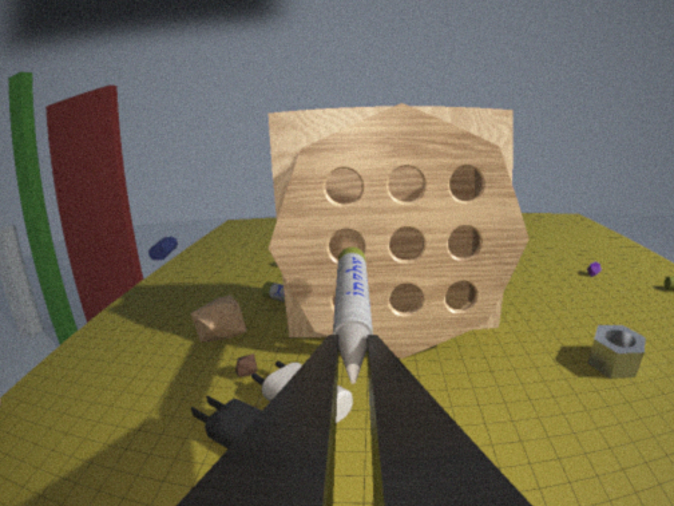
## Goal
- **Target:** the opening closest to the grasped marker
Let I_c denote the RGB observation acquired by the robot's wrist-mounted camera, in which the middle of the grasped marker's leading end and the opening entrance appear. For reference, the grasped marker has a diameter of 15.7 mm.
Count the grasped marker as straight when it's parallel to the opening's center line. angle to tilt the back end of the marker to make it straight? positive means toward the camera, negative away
+3°
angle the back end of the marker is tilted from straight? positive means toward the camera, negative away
-3°
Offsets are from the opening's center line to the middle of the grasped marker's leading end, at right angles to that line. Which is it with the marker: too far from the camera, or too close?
Too far from the camera, 3.4 mm.
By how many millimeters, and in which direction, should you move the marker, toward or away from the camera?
3.4 mm toward the camera
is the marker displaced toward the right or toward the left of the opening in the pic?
toward the right
